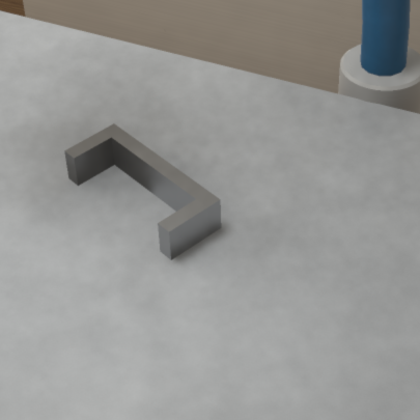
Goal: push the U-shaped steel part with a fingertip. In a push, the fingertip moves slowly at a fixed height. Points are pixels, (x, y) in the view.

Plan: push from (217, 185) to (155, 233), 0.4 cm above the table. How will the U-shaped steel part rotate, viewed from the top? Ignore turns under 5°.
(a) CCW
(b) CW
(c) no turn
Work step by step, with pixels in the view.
In the view, it goes mostly left.
The center of mass is at (150, 182). Projected to the push's height, it's at (151, 193).
The push's line passes below the center of mass.
Pushing left, below the center of mass, turns it clockwise.
Answer: b
